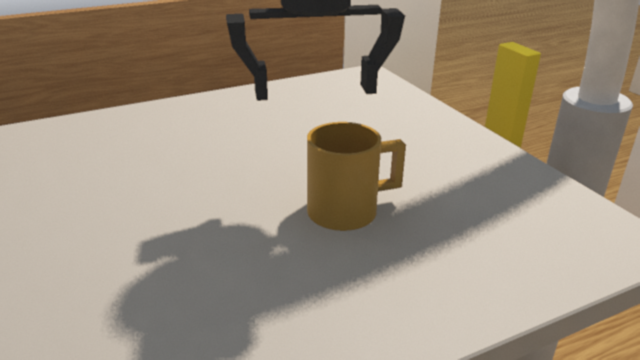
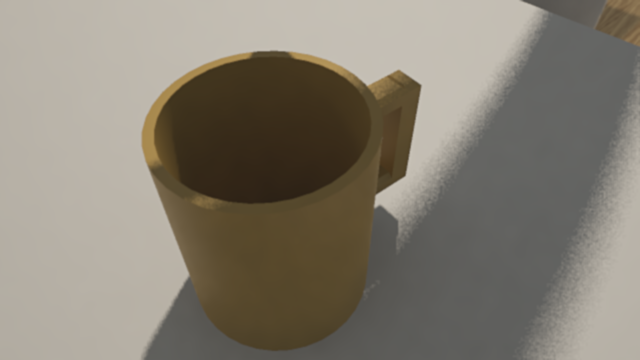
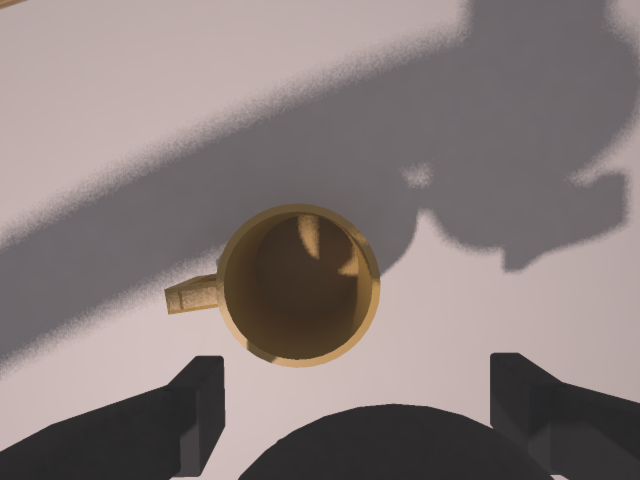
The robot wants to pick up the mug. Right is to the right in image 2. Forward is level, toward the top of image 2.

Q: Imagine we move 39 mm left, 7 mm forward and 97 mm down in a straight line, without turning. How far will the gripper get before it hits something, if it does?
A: About 37 mm
